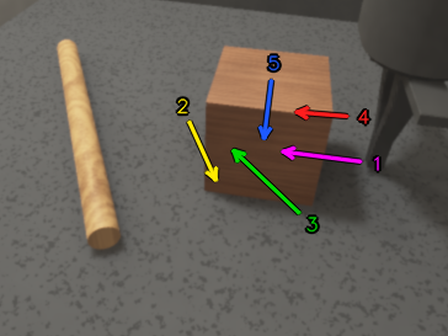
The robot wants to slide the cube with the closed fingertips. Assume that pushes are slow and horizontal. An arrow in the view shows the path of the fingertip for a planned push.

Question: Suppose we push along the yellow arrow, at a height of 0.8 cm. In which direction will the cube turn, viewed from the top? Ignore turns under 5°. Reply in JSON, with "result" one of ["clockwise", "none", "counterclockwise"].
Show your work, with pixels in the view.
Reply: The push goes from (189, 122) to (215, 179).
In the view, it goes mostly down.
The center of mass is at (266, 123). Projected to the push's height, it's at (262, 153).
The push's line passes left of the center of mass.
Pushing down, left of the center of mass, turns it counterclockwise.
Answer: {"result": "counterclockwise"}
